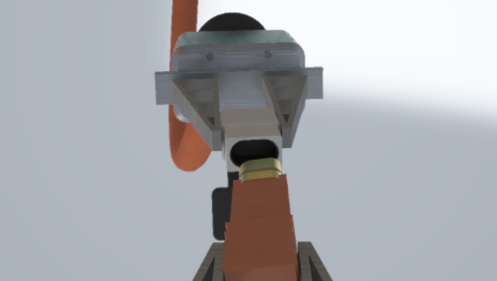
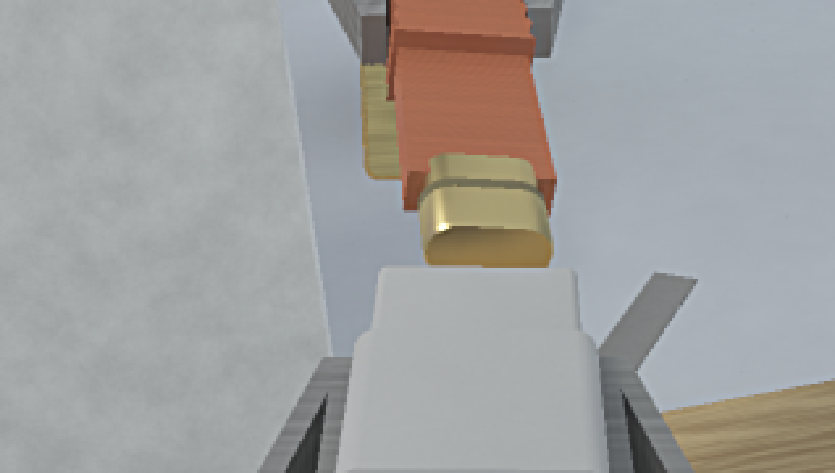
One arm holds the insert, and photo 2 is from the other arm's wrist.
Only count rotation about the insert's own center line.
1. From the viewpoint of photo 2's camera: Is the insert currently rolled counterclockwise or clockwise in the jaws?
Clockwise
